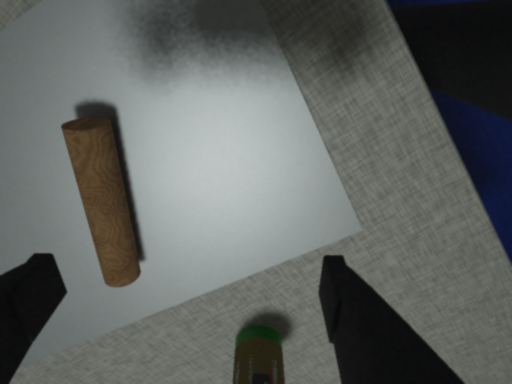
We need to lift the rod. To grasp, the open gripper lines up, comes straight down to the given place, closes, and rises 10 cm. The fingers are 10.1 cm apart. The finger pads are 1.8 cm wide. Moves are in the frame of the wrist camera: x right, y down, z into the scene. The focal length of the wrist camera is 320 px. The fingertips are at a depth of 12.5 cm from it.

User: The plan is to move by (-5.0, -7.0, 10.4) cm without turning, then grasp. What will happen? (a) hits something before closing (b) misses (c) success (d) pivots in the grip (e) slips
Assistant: a

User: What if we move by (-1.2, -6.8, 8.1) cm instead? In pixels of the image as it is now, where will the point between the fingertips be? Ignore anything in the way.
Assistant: (198, 136)

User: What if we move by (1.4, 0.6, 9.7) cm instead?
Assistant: (239, 246)
